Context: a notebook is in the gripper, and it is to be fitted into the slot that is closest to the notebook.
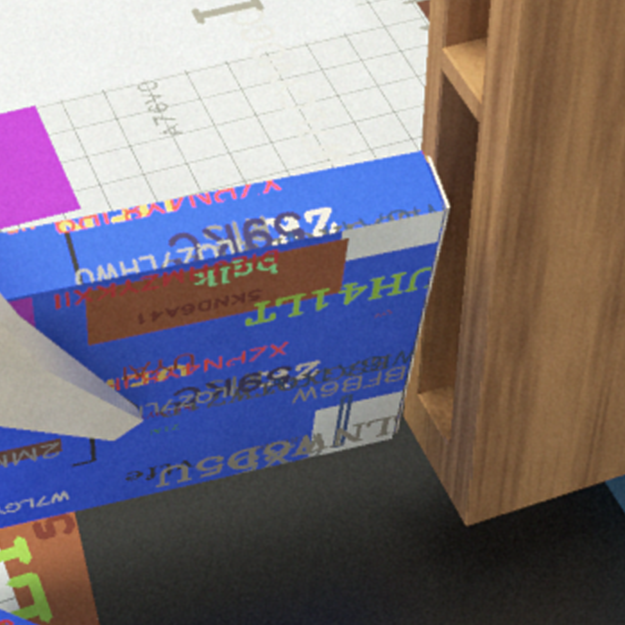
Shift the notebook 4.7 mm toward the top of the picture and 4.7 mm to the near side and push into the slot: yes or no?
No. Swing the notebook's rear end 3.8 degrees toward the bottom of the picture and 3.2 degrees to the near side, pivoting on its leading end. Twist it 12.8 degrees counterclockwise, as seen from its rear end. Then make that move, and guide it straight in.
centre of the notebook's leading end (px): (412, 306)
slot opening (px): (445, 273)
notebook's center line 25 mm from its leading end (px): (293, 332)
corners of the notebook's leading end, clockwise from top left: (430, 154), (450, 205), (397, 432), (381, 387)
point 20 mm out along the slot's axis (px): (353, 299)
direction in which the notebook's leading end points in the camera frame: [0.95, -0.21, 0.22]
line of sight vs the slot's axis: 70.6 degrees
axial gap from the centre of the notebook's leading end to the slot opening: 7.1 mm
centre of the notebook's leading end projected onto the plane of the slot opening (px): (444, 297)
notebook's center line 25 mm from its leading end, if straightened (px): (296, 339)
